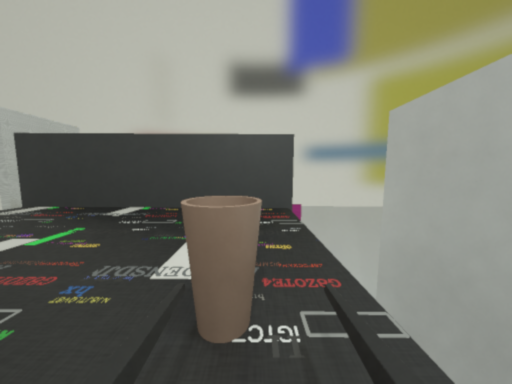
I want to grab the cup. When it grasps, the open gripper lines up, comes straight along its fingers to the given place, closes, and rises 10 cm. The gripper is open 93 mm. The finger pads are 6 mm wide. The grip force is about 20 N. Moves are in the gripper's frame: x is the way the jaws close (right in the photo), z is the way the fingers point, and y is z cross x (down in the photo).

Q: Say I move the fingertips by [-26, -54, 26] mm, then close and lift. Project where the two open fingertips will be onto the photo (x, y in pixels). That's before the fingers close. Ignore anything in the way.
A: [161, 201] and [281, 202]

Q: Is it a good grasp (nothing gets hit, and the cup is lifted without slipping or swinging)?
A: Yes

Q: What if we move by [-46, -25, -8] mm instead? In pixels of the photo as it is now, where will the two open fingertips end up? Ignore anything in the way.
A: [102, 256] and [254, 256]
